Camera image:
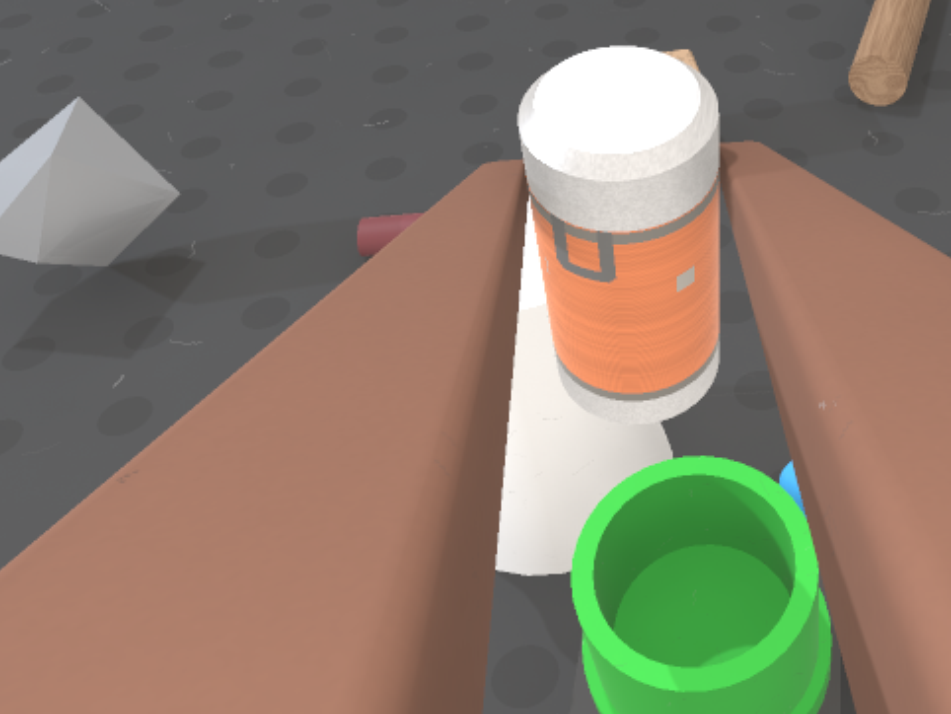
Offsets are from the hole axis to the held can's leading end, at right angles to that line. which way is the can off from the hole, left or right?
left
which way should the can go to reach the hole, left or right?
right
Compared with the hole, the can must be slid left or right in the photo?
Right
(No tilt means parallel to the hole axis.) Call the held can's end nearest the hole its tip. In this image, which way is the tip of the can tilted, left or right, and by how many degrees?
Left, 4 degrees
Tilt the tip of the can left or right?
Right
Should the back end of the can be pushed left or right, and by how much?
Left, 4°
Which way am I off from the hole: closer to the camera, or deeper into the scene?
Deeper into the scene.
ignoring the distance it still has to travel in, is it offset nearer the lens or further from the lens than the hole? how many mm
further from the lens, 15.3 mm
